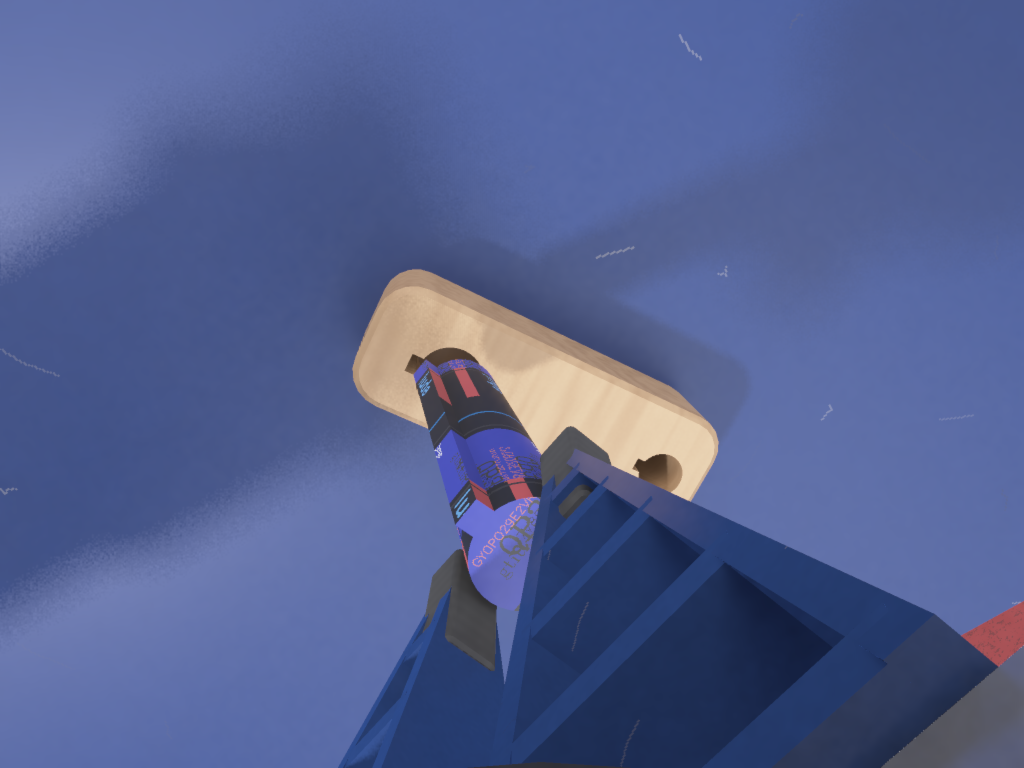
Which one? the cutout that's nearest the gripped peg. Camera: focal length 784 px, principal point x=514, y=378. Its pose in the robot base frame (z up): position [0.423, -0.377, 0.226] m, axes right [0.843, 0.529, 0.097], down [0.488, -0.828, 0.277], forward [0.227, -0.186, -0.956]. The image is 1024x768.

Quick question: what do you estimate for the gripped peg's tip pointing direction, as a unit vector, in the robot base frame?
[-0.08, -0.06, -1.00]

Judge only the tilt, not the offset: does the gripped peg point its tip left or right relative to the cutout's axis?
left

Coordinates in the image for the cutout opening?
x=449, y=380

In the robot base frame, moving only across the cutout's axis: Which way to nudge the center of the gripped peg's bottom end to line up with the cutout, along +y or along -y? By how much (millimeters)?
3.7 mm -y

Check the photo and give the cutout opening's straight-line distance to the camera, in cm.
20.3 cm

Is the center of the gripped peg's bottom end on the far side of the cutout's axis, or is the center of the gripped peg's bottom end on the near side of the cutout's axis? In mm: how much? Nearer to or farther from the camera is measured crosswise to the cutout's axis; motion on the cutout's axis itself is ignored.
3.2 mm to the near side

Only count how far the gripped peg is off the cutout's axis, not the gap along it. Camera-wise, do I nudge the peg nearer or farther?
farther

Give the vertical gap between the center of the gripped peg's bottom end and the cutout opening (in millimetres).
23.9

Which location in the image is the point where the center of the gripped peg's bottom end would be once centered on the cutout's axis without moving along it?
x=451, y=409

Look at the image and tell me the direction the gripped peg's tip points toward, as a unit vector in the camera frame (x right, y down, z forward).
[-0.19, -0.27, 0.94]

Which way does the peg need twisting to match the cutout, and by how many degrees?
Counterclockwise, 13°

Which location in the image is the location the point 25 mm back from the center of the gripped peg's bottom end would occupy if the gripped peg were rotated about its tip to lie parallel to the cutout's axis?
x=463, y=433

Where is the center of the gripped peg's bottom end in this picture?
x=459, y=396

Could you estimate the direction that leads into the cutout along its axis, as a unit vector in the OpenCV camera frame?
[-0.10, -0.28, 0.96]

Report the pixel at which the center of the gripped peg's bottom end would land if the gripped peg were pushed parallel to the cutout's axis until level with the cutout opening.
x=456, y=368

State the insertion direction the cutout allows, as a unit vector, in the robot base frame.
[0.00, 0.00, -1.00]
